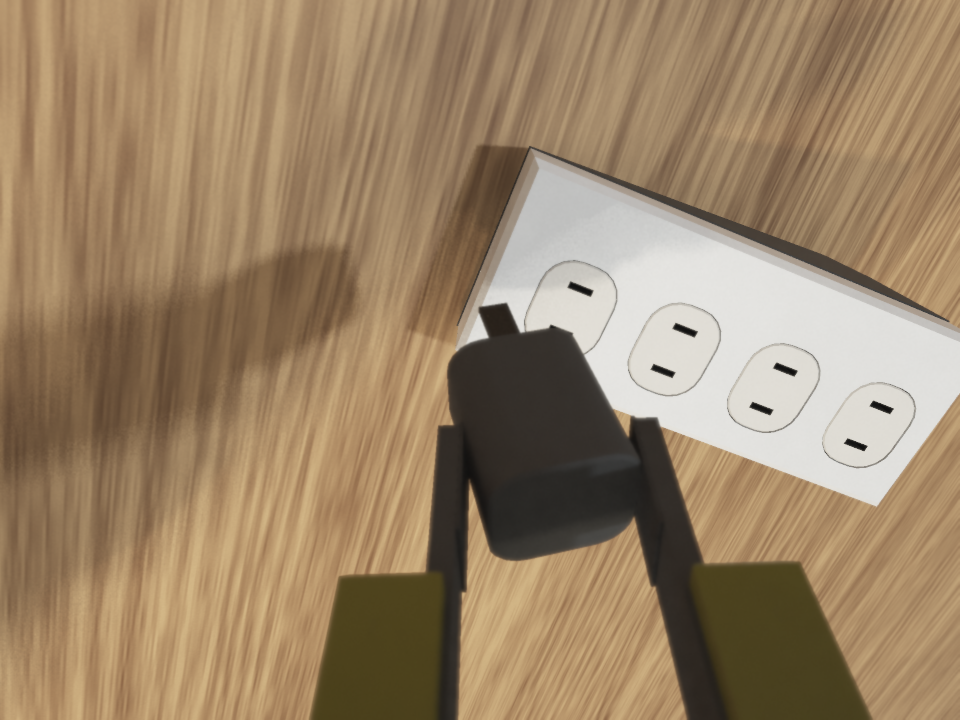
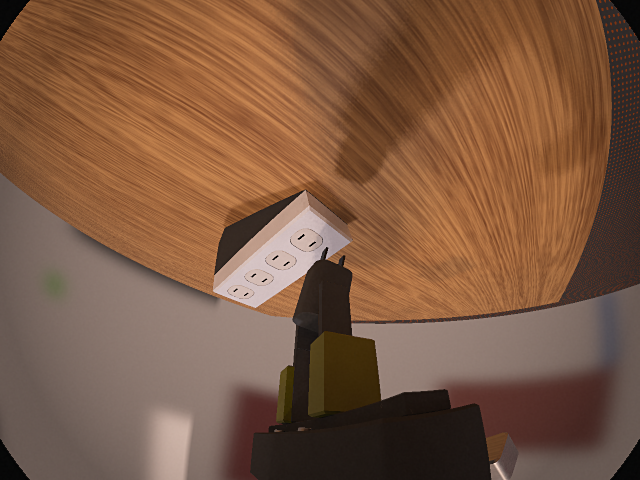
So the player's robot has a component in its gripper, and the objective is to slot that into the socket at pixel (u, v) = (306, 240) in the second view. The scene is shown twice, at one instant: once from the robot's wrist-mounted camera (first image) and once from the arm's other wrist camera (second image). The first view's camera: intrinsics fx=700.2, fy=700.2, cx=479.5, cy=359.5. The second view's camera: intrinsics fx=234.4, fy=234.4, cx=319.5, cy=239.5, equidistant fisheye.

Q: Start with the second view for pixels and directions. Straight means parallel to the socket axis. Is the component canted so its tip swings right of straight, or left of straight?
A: Right

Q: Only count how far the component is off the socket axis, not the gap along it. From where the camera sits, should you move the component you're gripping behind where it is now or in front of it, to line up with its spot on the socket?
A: Behind

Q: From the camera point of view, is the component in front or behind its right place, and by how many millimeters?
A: In front, 13 mm

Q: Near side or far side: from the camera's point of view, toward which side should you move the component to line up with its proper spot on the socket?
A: Far side

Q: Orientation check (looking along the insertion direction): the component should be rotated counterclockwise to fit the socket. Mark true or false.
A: False

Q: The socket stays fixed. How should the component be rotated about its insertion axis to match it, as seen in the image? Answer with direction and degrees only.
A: clockwise 25 degrees

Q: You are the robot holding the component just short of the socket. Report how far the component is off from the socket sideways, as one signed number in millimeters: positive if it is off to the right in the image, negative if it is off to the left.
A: +17 mm
